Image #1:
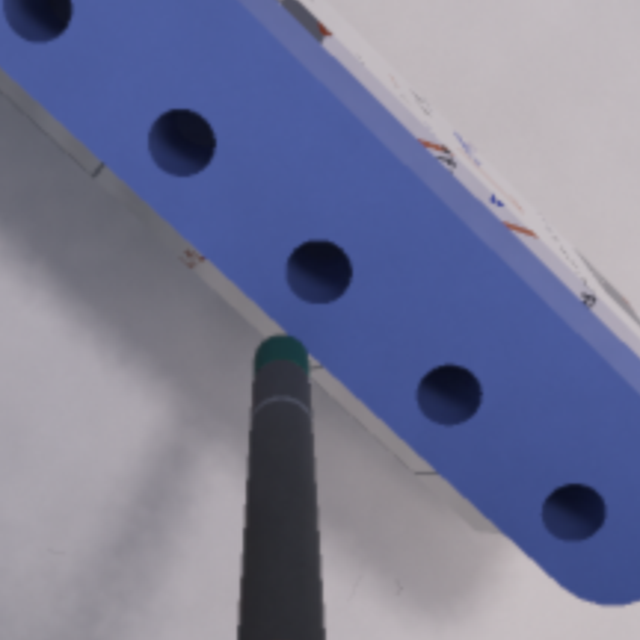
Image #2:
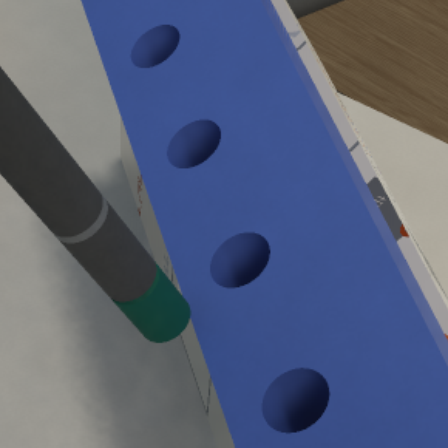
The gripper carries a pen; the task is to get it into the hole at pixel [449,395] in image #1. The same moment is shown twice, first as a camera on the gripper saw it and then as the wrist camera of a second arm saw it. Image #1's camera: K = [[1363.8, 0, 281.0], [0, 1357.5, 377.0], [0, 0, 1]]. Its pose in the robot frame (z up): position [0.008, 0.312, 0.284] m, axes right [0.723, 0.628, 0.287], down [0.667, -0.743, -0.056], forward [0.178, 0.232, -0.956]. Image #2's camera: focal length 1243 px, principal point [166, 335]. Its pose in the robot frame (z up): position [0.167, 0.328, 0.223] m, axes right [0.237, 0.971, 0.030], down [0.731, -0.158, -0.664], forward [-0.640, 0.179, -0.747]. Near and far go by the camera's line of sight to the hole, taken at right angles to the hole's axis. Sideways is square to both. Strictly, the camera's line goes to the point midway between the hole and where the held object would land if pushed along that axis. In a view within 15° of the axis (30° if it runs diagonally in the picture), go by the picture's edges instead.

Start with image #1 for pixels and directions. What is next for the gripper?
Tilt the pen's tail end 4 degrees left, pivoting on its leading end. Move the pen 26 mm right and 6 mm away from the camera. Then slide it straight in.
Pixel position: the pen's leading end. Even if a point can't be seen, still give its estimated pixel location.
[281, 358]
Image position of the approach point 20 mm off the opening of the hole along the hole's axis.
[455, 442]
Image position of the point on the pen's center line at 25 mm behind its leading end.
[281, 415]
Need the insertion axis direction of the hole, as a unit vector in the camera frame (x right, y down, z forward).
[0.07, -0.33, 0.94]
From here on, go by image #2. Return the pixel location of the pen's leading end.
[167, 321]
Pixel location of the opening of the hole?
[295, 400]
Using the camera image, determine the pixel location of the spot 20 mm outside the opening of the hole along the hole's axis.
[234, 329]
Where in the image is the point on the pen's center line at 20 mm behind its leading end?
[109, 252]
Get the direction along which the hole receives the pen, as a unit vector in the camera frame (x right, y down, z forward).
[0.46, 0.49, 0.74]
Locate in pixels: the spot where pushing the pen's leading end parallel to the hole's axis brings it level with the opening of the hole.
[172, 326]
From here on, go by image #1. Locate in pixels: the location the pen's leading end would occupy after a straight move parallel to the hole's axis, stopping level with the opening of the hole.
[282, 355]
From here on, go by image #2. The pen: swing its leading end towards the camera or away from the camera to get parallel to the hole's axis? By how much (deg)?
4 degrees towards
